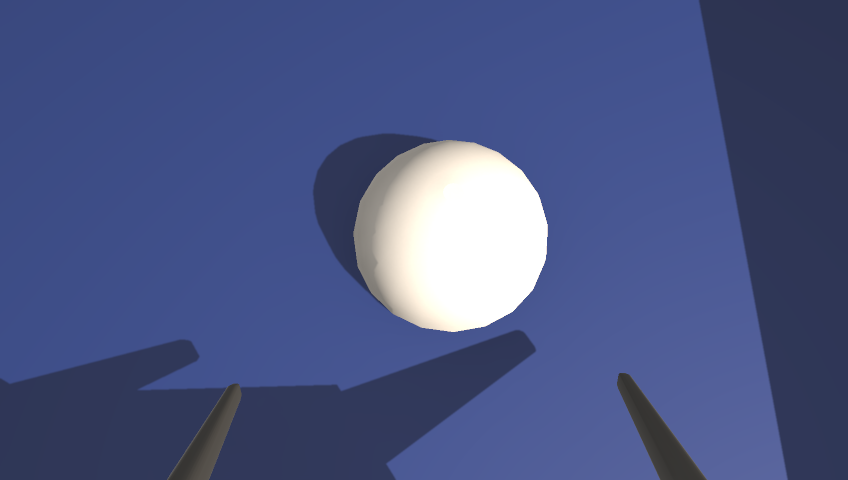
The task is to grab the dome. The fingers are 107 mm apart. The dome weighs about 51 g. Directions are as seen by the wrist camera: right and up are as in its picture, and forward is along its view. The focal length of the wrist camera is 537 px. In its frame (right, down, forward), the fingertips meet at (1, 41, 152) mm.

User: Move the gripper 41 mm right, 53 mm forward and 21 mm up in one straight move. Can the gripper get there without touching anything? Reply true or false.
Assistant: false
